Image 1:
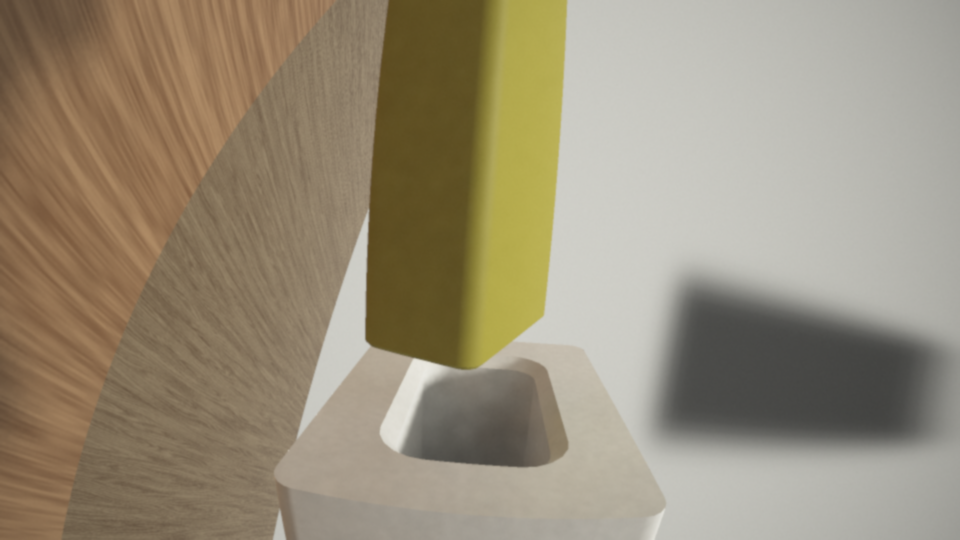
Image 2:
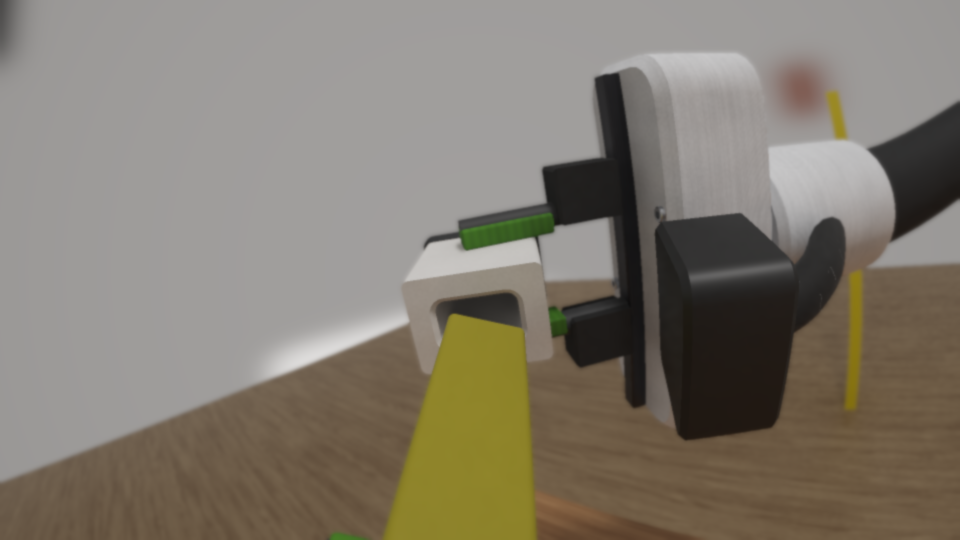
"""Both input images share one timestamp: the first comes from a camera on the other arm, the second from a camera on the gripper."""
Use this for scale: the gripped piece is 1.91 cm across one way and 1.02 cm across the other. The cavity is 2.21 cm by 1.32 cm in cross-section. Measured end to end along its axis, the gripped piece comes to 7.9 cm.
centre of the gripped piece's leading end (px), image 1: [466, 329]

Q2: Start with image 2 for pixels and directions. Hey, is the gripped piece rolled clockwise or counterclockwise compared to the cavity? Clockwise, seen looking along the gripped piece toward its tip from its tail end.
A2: clockwise

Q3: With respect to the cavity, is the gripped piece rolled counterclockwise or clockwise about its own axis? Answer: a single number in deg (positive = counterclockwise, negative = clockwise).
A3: -22
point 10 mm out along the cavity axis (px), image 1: [485, 298]
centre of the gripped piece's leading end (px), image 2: [483, 338]
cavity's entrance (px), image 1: [477, 395]
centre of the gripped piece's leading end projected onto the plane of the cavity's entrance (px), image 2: [485, 326]

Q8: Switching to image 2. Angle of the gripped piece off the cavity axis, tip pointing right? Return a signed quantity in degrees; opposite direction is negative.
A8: 0
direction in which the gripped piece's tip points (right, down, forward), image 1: [-0.07, 0.98, 0.16]
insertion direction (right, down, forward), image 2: [0.06, -0.30, 0.95]
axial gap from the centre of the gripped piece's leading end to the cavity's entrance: 7.3 mm
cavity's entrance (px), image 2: [478, 321]
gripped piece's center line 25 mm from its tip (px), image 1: [486, 55]
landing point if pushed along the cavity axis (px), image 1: [461, 400]

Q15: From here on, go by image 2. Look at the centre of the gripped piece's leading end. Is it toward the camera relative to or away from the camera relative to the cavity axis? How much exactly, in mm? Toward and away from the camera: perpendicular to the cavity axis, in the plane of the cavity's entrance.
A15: away, 1.1 mm
